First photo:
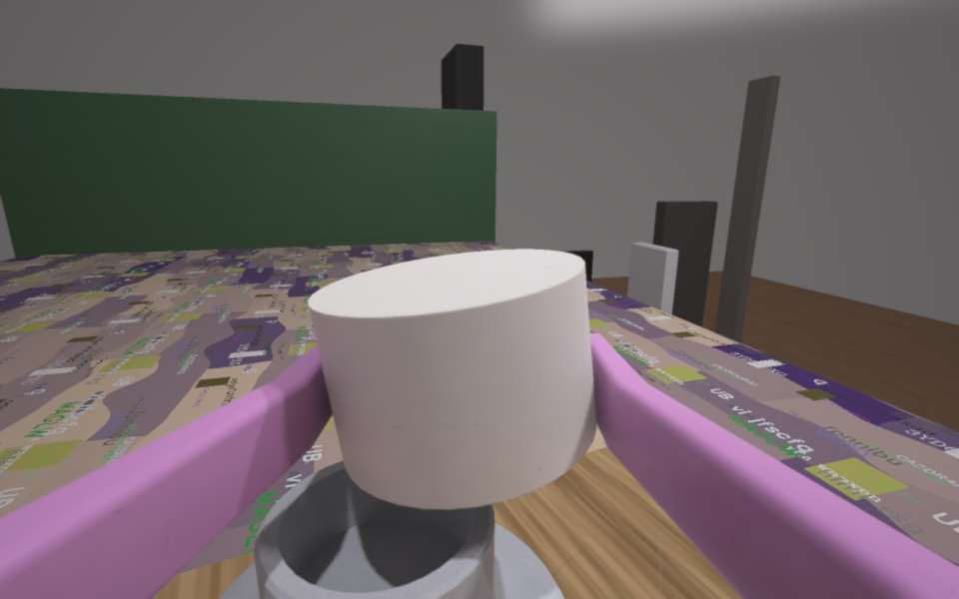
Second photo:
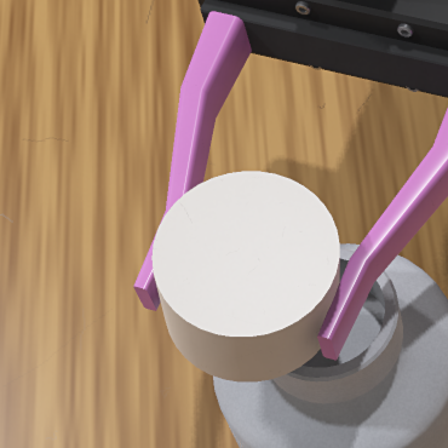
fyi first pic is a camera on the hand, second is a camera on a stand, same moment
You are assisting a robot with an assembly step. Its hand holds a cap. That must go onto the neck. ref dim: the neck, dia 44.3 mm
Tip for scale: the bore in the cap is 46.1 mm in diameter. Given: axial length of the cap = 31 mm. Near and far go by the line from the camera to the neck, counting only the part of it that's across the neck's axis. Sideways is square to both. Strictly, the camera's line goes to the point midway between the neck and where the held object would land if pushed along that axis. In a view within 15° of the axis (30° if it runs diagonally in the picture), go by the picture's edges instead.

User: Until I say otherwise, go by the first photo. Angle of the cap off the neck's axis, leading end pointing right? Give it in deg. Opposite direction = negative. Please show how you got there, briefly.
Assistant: Leading end at [469, 425]
30 mm back along its center line: [448, 282]
If it were straight, that would be at [470, 280]
The difference has a component of 21.2 px left
At about 5.34 px/mm, that's 21.2 / 5.34 = 4.0 mm
Its back end leans asin(4.0 / 30) = 8° that way, so its leading end points right
=> 8

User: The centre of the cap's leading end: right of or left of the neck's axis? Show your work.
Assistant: Leading end at [469, 425], neck at [379, 513]
Gap along the axis ≈ 14.0 mm
Pushed straight on, it lands at [469, 485]
Its miss has a component of 90.4 px right
Scale that way ≈ 5.02 px/mm
Offset = 90.4 / 5.02 = 18.0 mm
=> right

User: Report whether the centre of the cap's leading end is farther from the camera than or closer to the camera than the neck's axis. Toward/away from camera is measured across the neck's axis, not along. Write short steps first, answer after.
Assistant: The first photo: leading end at [469, 425], neck at [379, 513]
The second photo: leading end at [252, 300], neck at [324, 311]
Let g be the gap along the axis, d the offset away from the first photo's camera, and s the offset to the right in the first photo
s ≈ 18.0 mm
In the first photo it looks 13.7 mm out along the axis: 0.79 g + 0.61 d - 0.07 s = 13.7
In the second photo it looks 9.1 mm out along the axis: 0.47 g - 0.78 d + 0.42 s = 9.1
Solving: g = 14.0 mm, d = 6.4 mm
=> farther

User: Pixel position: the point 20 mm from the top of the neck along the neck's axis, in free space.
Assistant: [374, 419]

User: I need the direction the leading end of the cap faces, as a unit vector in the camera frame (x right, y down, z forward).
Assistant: [0.13, 0.96, 0.25]

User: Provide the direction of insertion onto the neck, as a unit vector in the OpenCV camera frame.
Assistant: [-0.01, 0.97, 0.25]

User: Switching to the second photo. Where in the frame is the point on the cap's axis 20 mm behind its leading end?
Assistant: [248, 269]

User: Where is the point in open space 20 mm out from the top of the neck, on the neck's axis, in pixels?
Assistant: [315, 279]

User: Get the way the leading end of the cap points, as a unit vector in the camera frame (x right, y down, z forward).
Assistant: [-0.09, 0.56, 0.82]

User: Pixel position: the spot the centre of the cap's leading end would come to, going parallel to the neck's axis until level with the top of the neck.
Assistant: [260, 322]

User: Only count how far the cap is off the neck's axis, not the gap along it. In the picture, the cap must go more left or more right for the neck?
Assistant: More right

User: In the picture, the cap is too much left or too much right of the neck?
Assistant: Too much left
